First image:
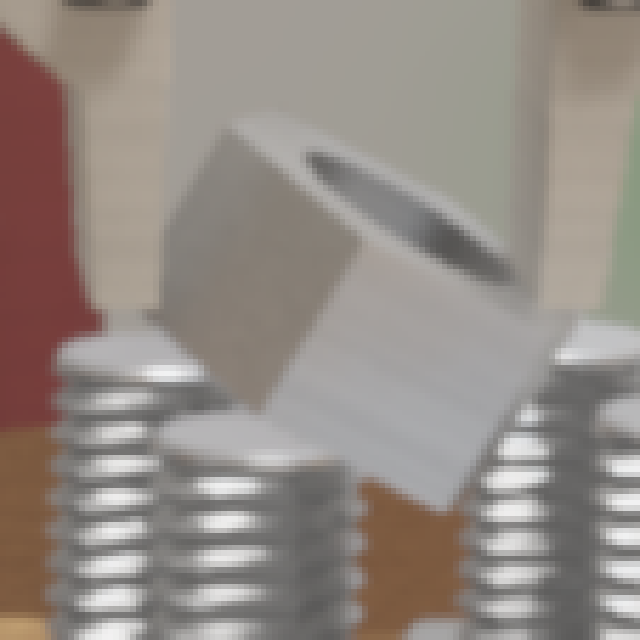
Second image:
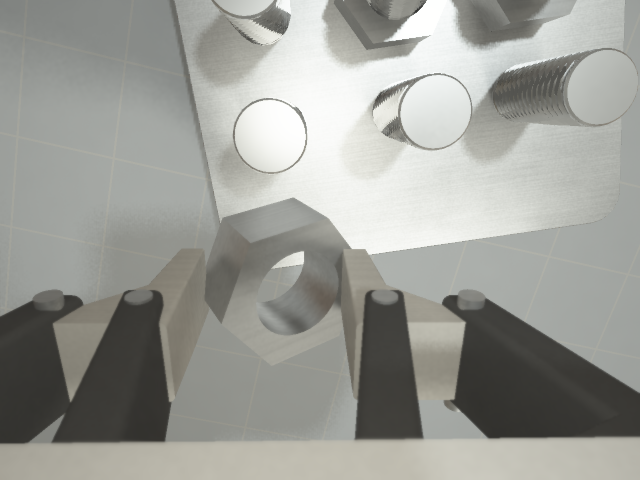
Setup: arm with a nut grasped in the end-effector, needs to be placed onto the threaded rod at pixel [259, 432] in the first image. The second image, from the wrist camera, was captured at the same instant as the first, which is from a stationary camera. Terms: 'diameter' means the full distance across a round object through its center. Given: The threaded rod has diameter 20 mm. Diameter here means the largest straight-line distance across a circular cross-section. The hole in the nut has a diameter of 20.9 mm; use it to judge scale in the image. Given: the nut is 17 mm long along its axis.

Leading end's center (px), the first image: [305, 390]
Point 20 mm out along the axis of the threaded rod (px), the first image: [266, 213]
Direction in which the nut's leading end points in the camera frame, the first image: [-0.52, 0.86, -0.01]
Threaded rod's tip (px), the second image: [270, 136]
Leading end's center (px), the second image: [267, 265]
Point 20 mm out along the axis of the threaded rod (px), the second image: [263, 142]
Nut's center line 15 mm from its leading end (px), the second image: [295, 290]
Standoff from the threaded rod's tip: 10 mm
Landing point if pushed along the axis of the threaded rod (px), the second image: [270, 253]
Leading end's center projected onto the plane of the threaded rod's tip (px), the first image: [301, 513]
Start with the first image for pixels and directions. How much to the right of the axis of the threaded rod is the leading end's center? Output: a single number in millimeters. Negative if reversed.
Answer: 4
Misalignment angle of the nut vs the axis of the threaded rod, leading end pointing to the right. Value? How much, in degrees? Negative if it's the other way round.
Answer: -29
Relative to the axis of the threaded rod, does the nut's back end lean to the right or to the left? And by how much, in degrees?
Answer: Right, 29°
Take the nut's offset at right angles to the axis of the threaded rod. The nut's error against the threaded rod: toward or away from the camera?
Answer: Toward
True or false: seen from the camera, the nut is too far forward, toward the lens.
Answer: True
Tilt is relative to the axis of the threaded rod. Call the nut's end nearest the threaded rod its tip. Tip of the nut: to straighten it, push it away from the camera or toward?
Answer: Toward
